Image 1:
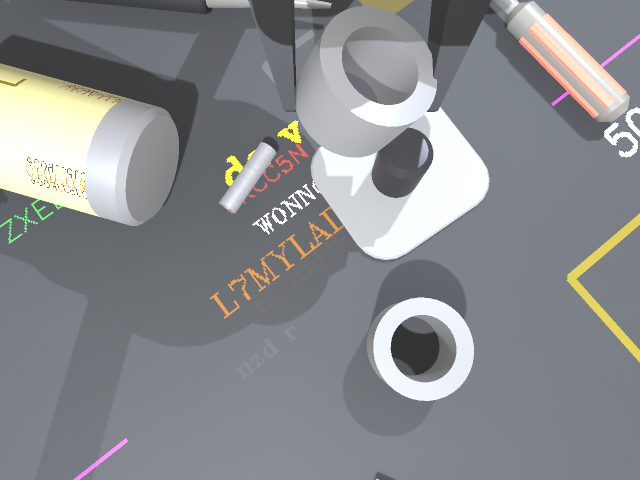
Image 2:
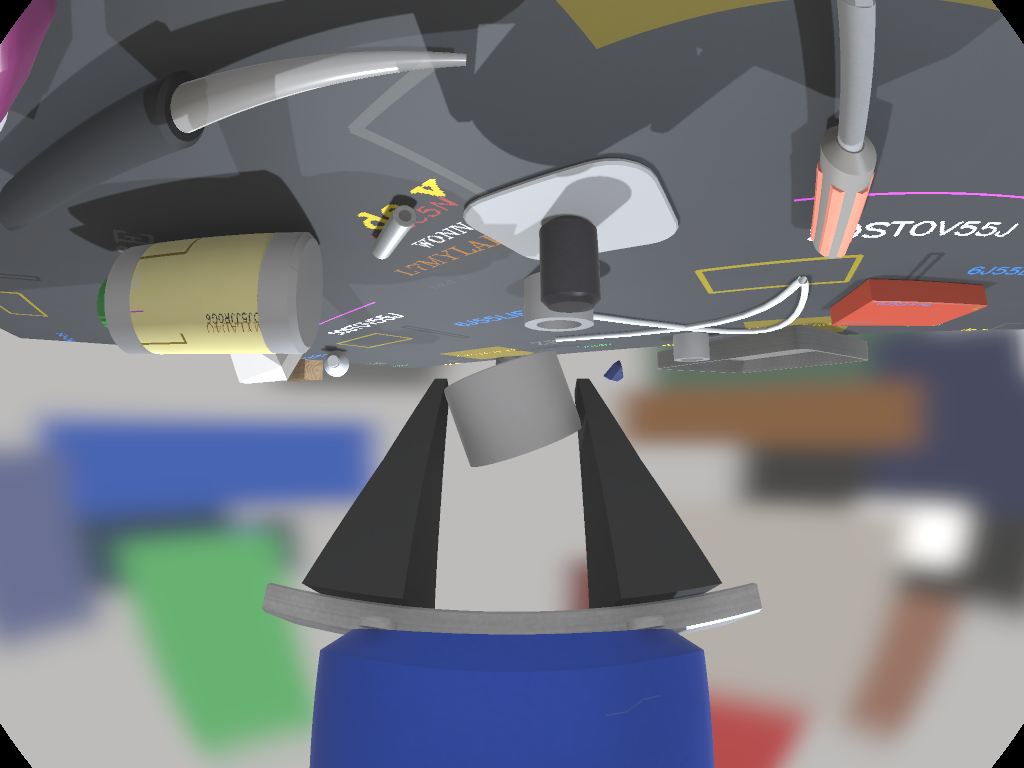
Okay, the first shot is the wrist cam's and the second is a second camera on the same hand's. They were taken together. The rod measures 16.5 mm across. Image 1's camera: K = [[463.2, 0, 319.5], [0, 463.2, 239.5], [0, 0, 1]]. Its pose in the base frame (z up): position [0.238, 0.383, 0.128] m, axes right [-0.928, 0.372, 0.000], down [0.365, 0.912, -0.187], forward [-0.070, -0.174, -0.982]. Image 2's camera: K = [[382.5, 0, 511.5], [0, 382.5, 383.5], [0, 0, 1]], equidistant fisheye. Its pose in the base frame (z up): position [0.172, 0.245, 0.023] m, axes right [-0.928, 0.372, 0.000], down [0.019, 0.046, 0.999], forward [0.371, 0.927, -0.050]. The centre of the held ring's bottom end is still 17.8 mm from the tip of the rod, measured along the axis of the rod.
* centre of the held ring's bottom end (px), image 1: (347, 105)
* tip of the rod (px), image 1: (407, 150)
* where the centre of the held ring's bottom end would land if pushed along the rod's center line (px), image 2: (499, 301)
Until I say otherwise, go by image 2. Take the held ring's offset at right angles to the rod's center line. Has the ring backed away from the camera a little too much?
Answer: No
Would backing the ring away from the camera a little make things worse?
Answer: No
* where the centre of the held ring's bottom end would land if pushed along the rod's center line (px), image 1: (343, 133)
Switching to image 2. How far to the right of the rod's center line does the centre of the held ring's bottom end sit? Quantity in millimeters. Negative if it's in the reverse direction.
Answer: -18.6
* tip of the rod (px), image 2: (571, 307)
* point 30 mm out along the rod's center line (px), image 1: (431, 102)
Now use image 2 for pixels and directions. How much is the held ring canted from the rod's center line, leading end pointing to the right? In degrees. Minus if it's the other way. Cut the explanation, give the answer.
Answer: -20
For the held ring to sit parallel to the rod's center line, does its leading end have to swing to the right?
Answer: yes
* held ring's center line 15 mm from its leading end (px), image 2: (520, 428)
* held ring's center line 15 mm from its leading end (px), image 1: (372, 75)
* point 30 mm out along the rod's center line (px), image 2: (572, 419)
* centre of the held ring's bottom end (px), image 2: (499, 371)
